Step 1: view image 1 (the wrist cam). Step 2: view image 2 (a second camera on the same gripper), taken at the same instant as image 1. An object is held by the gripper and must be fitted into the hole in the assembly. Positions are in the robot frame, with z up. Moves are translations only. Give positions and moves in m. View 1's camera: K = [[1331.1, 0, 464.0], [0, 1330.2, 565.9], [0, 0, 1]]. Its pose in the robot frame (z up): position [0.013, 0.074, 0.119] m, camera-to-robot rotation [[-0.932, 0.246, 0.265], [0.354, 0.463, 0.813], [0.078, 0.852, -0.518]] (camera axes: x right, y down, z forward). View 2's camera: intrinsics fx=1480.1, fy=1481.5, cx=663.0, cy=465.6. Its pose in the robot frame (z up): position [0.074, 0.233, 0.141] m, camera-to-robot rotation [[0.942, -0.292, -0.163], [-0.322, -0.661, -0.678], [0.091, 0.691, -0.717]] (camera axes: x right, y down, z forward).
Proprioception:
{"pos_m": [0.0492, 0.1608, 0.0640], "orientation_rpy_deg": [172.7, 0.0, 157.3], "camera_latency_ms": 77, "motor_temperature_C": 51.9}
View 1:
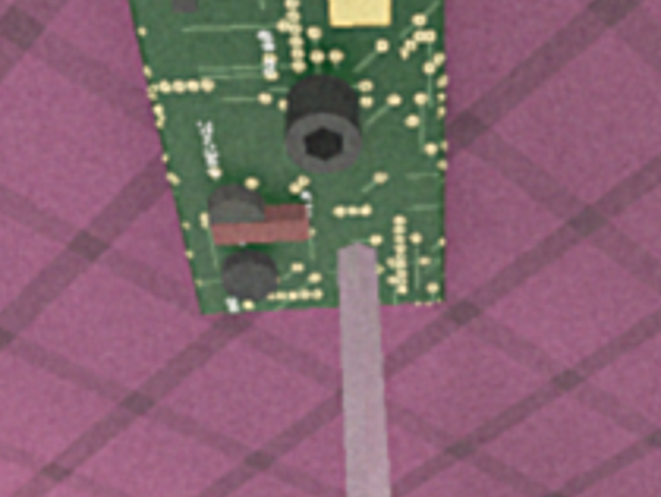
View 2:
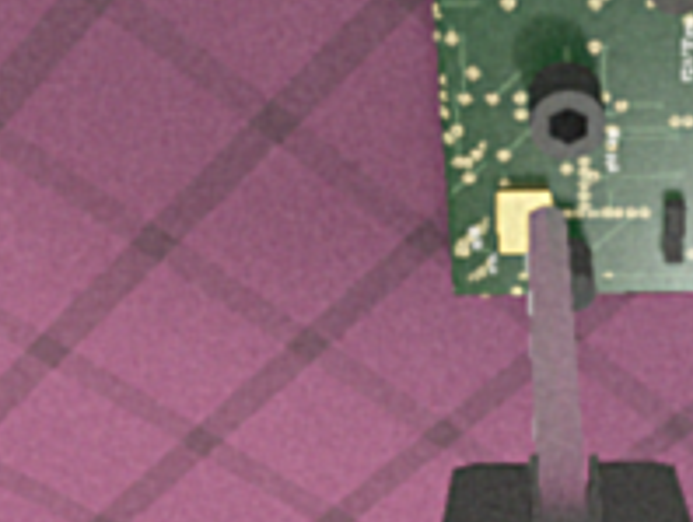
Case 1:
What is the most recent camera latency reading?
77 ms
